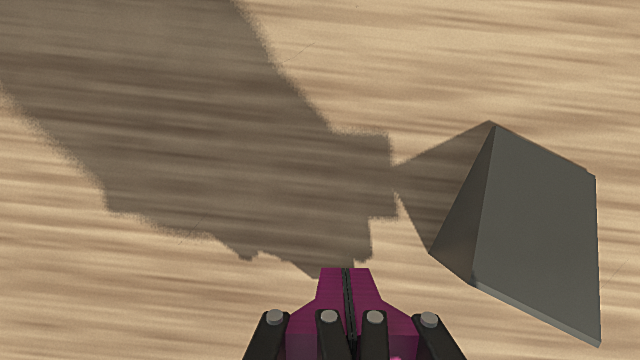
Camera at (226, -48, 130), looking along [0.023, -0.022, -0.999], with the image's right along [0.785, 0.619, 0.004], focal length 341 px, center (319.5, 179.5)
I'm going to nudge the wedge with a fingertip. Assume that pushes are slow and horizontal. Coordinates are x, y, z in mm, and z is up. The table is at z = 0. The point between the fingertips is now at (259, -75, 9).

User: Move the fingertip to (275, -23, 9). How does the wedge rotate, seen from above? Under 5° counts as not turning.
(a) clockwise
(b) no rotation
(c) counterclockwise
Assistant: a

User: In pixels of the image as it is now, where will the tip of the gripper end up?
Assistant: (471, 200)
